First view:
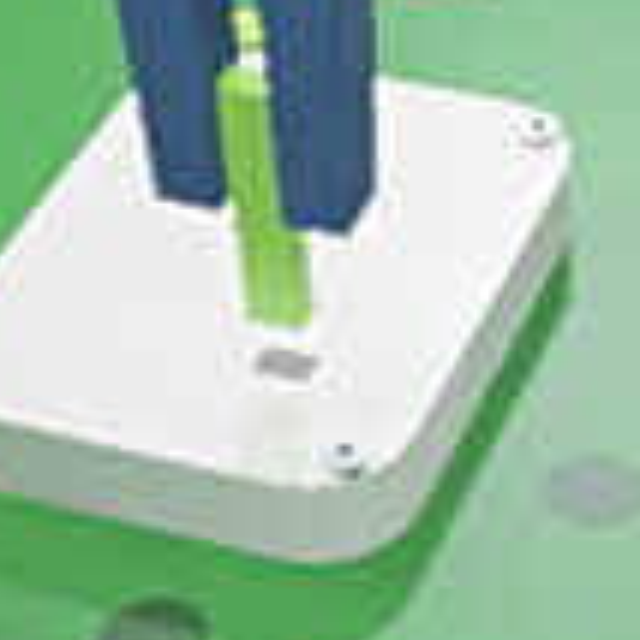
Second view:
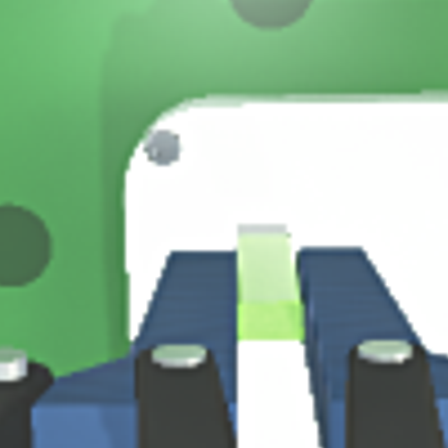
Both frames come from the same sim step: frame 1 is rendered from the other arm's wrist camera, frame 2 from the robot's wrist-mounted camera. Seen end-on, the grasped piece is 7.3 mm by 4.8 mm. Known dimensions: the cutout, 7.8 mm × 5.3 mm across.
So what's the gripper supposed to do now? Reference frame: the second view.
It's lined up and straight, so slide it straight in.
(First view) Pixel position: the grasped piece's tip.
[281, 315]
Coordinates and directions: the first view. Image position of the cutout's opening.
[285, 363]
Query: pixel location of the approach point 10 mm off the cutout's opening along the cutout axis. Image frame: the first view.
[278, 300]
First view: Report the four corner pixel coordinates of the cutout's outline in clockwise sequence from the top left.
[265, 343], [324, 356], [307, 384], [246, 371]
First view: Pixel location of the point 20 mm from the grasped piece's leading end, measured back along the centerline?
[265, 182]
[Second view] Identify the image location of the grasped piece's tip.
[263, 252]
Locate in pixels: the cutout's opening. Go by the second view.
[262, 239]
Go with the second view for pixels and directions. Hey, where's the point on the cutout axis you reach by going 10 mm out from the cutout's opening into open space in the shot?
[264, 255]
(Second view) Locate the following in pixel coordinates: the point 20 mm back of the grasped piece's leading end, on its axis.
[267, 289]
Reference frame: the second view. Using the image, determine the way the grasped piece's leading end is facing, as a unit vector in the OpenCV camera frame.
[-0.03, -0.21, 0.98]
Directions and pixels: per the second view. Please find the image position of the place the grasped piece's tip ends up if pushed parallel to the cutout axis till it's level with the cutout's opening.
[262, 240]
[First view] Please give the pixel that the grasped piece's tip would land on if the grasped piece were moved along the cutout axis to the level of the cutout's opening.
[286, 363]
